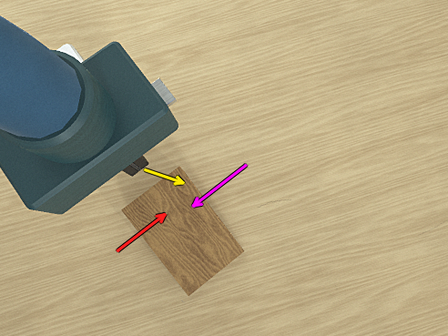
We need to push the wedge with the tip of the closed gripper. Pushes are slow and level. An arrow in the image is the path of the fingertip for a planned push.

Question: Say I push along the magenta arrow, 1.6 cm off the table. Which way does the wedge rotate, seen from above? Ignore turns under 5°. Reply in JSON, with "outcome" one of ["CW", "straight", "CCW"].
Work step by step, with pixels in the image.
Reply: The push goes from (245, 165) to (193, 205).
In the image, it goes mostly left.
The center of mass is at (176, 220).
The push's line passes through the center of mass.
Pushing left, through the center of mass, slides it with almost no turn.
Answer: {"outcome": "straight"}
